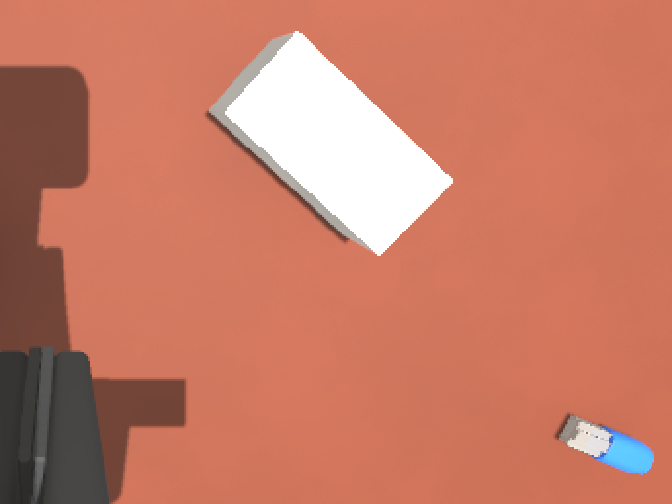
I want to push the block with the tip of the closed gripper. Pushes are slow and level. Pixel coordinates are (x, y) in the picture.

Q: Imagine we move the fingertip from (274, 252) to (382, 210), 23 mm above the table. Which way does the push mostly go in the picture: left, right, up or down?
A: right

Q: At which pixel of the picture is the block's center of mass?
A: (323, 143)

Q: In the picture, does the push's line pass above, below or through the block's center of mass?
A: Below it

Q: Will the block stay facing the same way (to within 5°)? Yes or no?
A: No
